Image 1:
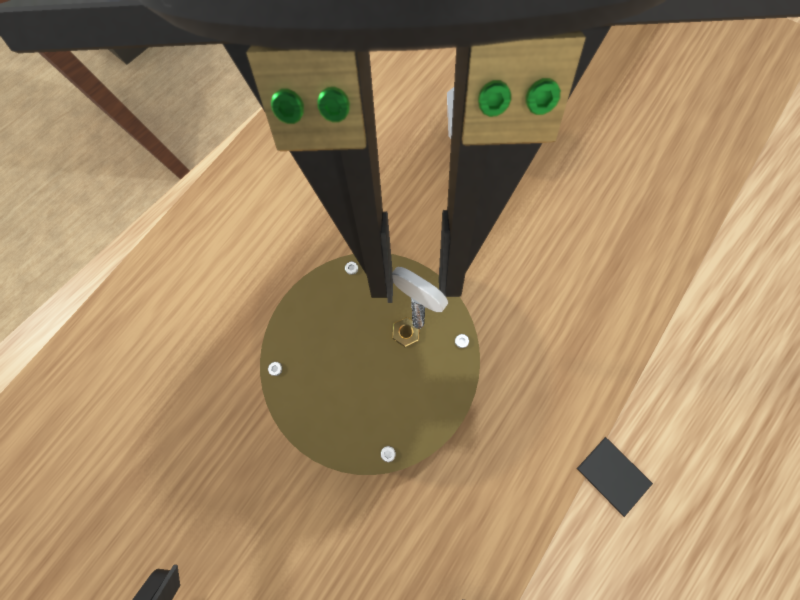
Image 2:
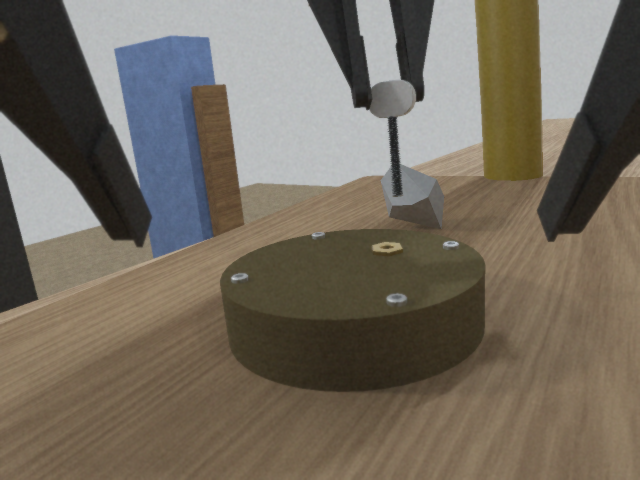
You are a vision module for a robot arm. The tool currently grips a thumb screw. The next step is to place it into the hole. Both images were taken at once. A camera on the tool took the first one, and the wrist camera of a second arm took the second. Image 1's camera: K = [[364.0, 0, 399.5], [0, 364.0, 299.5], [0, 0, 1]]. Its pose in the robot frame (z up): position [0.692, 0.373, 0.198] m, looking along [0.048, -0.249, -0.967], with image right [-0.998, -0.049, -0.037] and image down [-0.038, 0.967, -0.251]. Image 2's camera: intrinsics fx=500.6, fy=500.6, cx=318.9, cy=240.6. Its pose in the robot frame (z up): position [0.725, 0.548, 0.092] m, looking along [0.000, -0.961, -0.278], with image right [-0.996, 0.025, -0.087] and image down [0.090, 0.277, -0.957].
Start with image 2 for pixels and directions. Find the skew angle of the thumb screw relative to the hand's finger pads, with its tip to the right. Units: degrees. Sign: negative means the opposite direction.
0
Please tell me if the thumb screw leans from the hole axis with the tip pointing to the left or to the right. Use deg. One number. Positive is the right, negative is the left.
1
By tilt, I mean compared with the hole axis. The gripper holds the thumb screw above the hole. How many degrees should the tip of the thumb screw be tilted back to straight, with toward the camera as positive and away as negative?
-4°
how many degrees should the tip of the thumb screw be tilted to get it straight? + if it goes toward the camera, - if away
-4°
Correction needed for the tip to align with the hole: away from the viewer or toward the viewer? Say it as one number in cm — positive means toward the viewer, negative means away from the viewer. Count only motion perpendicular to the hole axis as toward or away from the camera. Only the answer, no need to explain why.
0.09
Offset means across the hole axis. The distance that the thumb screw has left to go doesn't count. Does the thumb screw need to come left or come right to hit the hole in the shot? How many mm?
Left, 5.5 mm
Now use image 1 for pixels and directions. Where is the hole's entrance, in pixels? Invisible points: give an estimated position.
(406, 331)
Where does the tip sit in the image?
(418, 323)
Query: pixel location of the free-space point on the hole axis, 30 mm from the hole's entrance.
(404, 318)
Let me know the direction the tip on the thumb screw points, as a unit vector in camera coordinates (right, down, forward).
[0.05, 0.33, 0.94]
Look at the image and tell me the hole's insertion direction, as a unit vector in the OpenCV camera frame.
[0.04, 0.25, 0.97]
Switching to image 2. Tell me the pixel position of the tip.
(397, 196)
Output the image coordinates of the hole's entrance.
(386, 246)
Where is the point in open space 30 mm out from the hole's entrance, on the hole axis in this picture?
(383, 176)
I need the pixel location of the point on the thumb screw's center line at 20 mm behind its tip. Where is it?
(394, 147)
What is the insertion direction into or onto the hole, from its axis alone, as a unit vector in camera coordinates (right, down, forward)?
[0.09, 0.96, 0.28]
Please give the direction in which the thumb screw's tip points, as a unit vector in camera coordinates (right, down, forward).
[0.10, 0.97, 0.20]
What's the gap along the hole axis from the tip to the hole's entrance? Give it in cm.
2.13 cm
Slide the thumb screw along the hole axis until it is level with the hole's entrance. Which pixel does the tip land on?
(400, 245)
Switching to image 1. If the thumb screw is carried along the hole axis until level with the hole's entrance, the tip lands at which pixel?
(417, 331)
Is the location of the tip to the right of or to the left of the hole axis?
Right
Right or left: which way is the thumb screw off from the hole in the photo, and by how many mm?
Right, 5.6 mm
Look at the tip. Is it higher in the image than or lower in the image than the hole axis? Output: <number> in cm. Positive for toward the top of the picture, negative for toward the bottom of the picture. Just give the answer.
-0.02
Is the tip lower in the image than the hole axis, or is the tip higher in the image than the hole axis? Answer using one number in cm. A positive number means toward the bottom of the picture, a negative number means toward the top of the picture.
0.02
